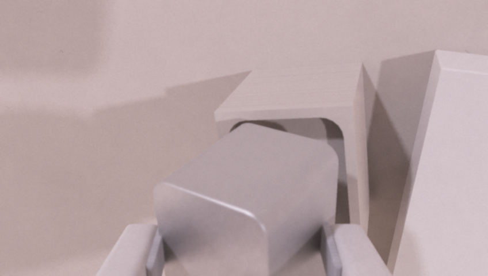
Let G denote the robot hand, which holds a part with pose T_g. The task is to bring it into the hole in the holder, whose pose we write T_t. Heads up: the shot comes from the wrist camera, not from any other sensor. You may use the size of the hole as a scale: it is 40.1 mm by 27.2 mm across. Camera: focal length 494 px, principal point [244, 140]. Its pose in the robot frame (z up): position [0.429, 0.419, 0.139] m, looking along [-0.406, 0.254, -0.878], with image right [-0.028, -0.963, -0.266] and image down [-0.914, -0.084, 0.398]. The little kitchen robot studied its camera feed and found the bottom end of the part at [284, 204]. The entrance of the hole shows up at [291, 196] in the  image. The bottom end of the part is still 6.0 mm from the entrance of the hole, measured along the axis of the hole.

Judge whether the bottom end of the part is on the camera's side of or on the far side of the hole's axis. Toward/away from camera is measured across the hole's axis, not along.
camera's side
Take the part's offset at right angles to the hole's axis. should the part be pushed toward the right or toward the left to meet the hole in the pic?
toward the right
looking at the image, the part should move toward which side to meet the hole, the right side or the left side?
the right side
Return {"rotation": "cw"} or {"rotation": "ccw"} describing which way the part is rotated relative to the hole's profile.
{"rotation": "cw"}
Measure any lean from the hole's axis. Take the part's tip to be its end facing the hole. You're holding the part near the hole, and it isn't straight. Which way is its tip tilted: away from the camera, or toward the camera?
toward
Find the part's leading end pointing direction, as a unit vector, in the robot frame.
[0.06, -0.31, -0.95]
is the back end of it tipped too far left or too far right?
left
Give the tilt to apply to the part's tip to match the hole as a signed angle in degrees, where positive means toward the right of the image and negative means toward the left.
-16°
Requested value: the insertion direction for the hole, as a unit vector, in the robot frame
[0.00, 0.00, -1.00]
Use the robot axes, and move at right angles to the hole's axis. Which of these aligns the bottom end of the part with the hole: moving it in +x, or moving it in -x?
-x
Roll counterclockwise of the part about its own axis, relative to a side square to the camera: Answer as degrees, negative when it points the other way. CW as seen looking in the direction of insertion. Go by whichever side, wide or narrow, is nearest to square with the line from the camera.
+34
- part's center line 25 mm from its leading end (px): [221, 269]
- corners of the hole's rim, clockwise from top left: [224, 121], [342, 116], [353, 267], [248, 262]
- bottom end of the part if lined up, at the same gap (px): [286, 209]
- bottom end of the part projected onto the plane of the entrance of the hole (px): [289, 192]
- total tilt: 18°
